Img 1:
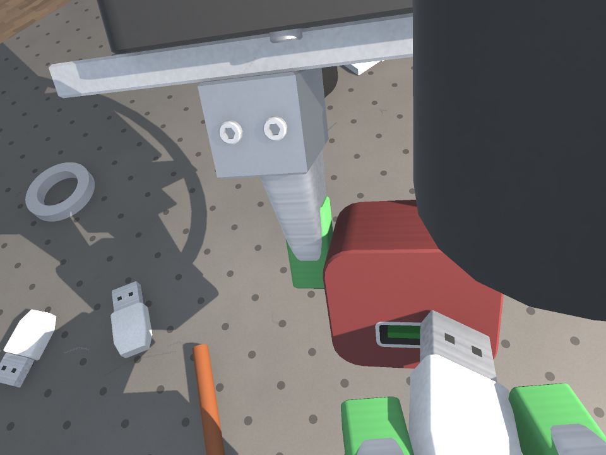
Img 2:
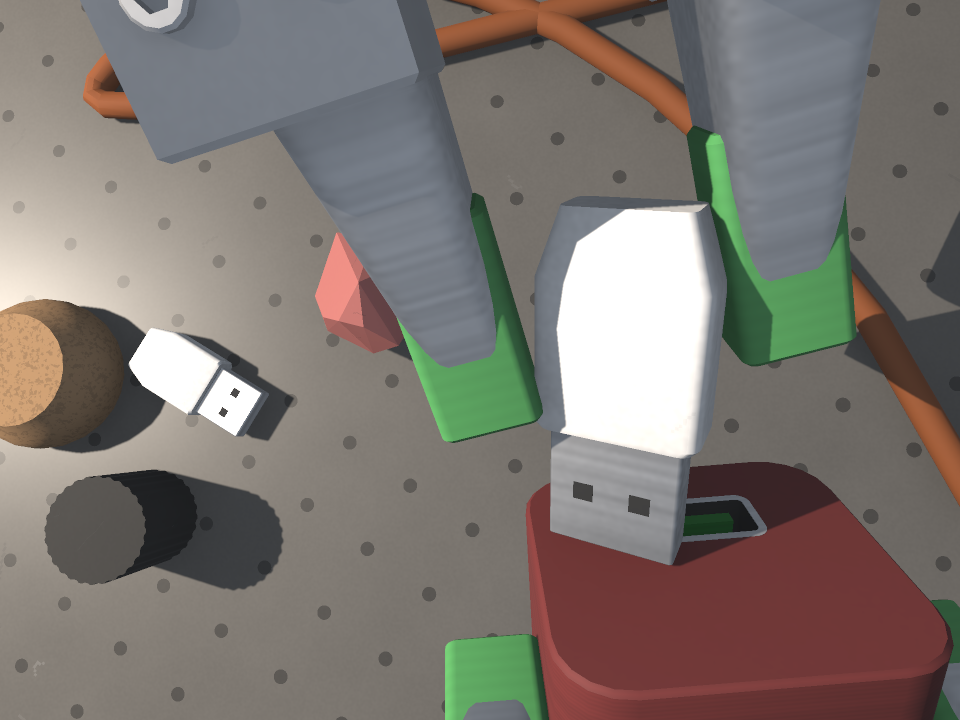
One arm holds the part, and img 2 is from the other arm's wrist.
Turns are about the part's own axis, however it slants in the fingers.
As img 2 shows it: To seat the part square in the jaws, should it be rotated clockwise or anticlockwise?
Anticlockwise
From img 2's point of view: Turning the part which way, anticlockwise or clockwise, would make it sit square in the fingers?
Anticlockwise
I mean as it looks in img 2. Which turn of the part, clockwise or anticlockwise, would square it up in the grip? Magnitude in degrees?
26 degrees anticlockwise
